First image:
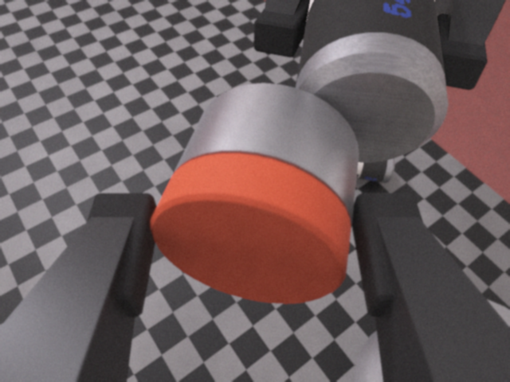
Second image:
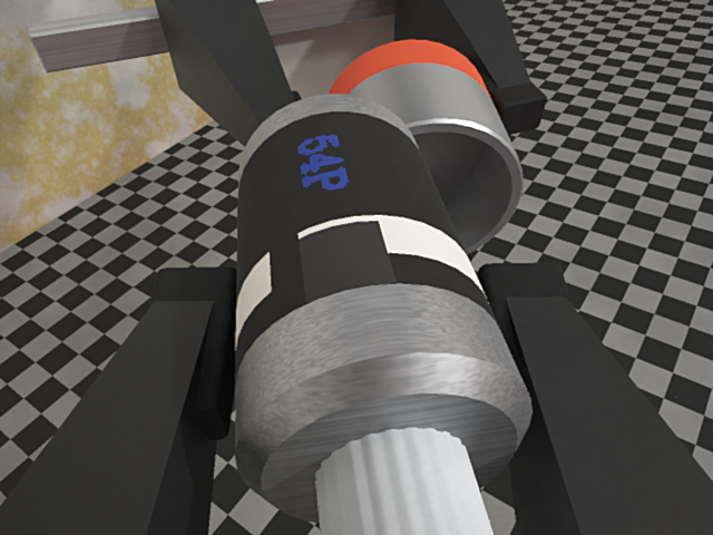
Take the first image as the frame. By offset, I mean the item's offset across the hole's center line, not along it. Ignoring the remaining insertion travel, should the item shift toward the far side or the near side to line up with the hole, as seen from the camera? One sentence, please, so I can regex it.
It should shift toward the far side.

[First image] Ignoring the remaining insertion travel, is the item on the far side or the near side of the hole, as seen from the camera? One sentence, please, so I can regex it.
It is on the near side.

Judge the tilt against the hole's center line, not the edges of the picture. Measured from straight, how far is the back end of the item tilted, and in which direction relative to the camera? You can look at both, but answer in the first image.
5°, toward the camera

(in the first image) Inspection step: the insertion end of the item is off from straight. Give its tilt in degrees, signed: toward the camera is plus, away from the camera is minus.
-5°

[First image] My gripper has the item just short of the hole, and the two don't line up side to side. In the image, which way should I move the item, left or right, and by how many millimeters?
Left, 14.6 mm

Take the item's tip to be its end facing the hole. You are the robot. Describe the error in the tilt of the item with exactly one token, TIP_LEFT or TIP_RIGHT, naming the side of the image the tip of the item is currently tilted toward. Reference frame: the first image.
TIP_RIGHT

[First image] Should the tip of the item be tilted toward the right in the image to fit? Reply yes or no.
no
